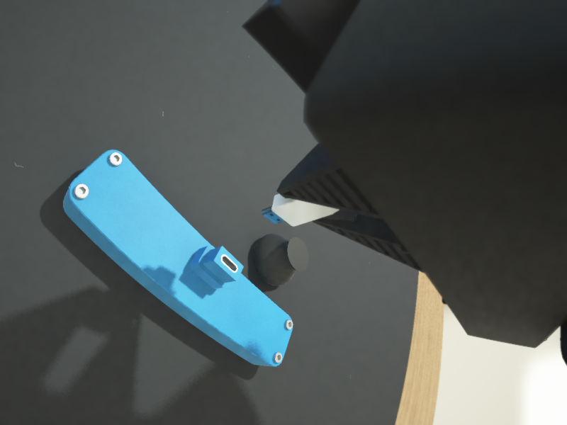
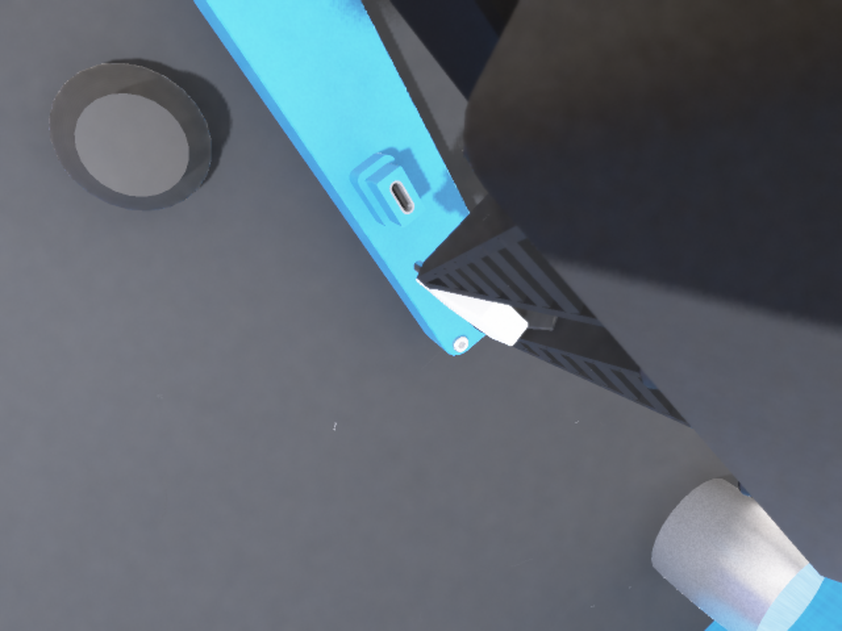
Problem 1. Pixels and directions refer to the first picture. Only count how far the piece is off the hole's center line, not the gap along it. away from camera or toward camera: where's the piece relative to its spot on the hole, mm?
away from camera, 4.3 mm
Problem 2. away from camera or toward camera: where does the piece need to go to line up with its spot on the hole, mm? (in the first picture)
toward camera, 4.3 mm
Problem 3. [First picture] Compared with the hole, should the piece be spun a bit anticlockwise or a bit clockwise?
clockwise
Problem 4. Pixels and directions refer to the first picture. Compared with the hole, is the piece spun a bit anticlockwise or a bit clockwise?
anticlockwise
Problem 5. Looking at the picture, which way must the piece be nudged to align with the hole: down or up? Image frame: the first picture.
Down
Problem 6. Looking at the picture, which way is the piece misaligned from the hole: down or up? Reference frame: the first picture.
Up
